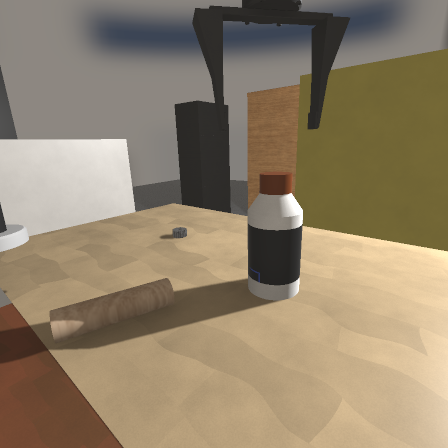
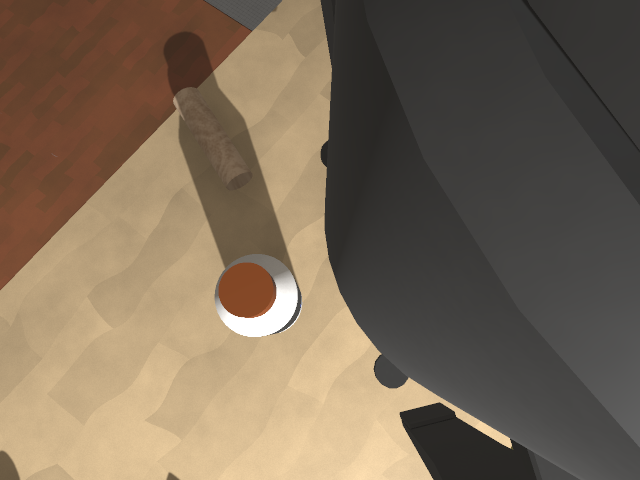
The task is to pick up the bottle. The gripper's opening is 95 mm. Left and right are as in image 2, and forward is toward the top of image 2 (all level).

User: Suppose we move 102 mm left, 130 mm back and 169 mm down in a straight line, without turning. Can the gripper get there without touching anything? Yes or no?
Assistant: No
